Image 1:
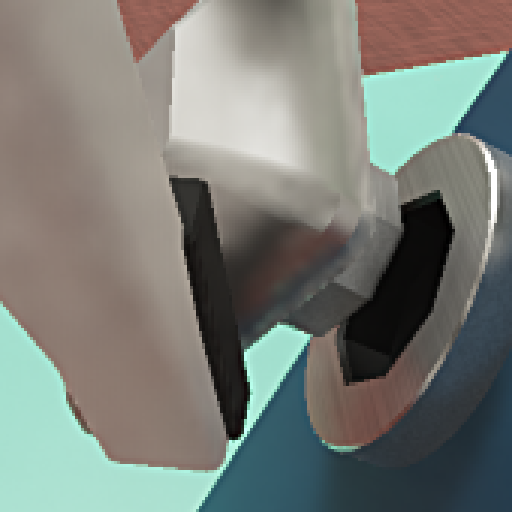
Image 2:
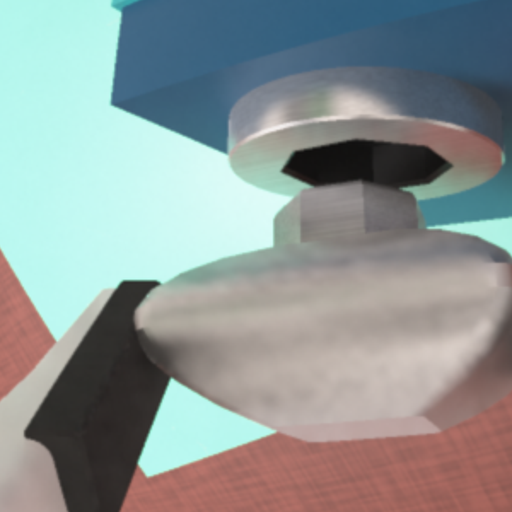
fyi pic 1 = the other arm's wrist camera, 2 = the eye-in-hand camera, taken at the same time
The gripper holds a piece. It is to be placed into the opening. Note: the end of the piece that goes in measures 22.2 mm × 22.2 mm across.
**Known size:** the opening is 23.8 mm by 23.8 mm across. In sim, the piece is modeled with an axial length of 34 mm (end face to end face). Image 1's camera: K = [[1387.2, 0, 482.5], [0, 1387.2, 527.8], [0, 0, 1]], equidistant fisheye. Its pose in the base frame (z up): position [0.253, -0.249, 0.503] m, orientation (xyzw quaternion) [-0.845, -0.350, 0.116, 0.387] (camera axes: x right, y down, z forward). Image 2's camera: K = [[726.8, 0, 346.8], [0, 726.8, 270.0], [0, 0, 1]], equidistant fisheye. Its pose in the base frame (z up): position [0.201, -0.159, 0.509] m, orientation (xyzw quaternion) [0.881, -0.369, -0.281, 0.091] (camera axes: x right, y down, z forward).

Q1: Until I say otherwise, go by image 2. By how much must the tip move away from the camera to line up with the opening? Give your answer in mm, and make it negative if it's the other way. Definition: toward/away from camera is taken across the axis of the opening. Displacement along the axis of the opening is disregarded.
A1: -1
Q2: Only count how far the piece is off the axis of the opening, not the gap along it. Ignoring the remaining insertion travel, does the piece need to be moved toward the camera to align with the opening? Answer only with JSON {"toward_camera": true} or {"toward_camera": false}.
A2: {"toward_camera": true}
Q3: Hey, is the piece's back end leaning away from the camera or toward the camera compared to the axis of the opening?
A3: Toward
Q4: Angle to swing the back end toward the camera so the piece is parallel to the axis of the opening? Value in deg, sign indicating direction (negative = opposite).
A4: -10
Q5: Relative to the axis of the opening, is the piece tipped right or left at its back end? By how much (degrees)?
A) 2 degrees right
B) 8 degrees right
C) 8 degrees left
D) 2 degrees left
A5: A
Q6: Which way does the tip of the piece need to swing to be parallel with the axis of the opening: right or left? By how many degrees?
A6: 2 degrees right
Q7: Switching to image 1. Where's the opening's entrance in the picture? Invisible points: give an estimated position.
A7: [391, 287]
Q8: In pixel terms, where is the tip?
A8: [342, 254]
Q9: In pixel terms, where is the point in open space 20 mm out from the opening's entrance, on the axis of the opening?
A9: [252, 226]
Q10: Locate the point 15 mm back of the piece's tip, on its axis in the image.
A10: [247, 203]
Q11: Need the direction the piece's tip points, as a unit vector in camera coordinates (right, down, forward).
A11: [0.69, 0.30, 0.66]
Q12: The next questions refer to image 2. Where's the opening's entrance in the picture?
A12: [366, 168]
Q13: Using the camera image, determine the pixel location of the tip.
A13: [350, 213]
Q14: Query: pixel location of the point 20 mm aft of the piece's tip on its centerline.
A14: [355, 338]
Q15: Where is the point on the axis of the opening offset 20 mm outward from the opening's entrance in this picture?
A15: [366, 295]
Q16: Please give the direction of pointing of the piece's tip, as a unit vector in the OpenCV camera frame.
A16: [-0.04, -0.94, 0.34]
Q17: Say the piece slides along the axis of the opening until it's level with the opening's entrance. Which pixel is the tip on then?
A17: [350, 171]
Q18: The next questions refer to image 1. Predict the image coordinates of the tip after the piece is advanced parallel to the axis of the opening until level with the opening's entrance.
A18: [388, 274]
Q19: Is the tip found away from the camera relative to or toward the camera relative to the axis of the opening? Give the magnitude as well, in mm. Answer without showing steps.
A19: 3 mm away
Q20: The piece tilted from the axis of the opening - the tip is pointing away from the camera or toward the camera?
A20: Away
